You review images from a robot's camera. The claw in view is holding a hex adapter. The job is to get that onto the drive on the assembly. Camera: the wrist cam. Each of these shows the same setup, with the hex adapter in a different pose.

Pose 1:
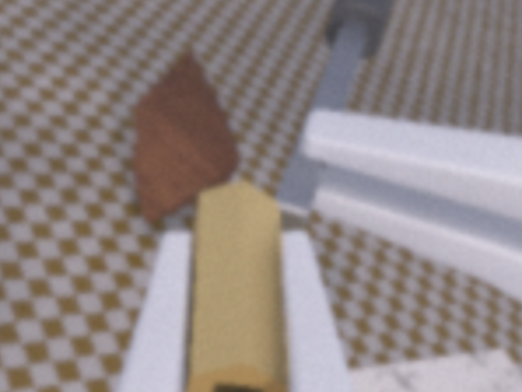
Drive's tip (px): [286, 222]
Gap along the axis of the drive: 1.8 mm

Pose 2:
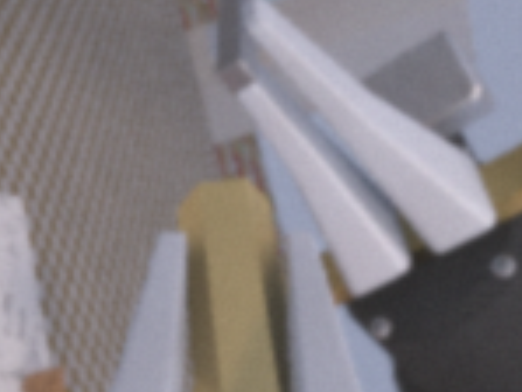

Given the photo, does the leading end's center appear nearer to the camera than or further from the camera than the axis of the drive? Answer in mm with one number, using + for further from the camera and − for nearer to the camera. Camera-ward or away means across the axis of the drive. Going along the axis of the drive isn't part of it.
1.8
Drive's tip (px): [236, 79]
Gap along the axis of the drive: 37.0 mm

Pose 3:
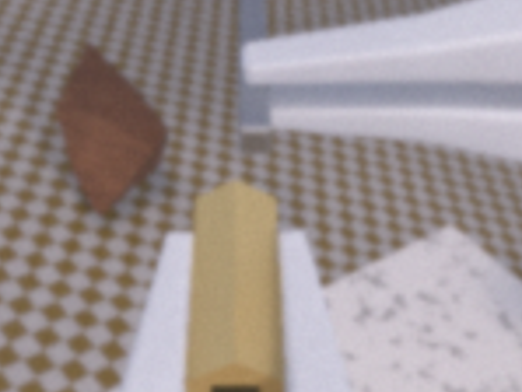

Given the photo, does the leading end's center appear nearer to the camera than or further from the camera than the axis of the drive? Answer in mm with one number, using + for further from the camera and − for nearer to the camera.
-2.5
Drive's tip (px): [255, 142]
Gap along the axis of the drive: 24.5 mm

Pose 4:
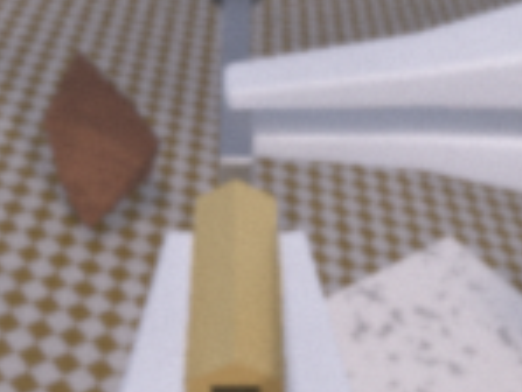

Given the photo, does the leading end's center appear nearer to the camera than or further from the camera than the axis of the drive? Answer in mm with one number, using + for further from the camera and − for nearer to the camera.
0.0
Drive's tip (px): [236, 174]
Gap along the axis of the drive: 11.2 mm

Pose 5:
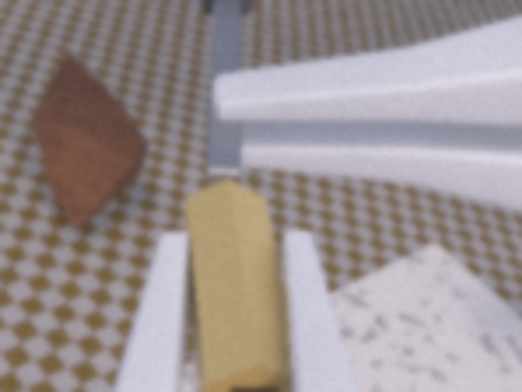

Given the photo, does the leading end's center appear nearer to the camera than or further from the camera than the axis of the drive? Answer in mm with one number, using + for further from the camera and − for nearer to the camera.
-2.5
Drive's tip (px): [223, 185]
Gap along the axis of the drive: 11.0 mm

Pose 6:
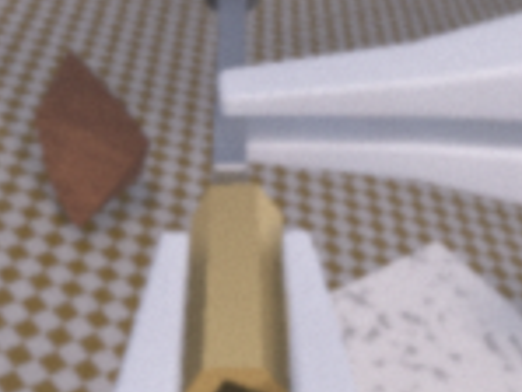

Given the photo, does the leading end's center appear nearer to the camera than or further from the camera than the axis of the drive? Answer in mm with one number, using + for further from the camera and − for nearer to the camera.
-1.1
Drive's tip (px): [229, 180]
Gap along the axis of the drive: 10.6 mm

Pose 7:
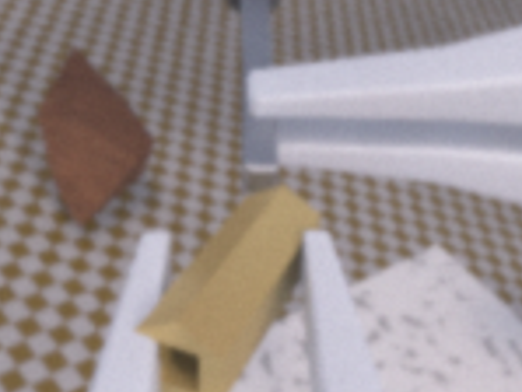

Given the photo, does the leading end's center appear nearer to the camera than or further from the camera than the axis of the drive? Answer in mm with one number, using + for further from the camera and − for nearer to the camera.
0.6
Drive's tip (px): [260, 182]
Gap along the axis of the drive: 10.7 mm
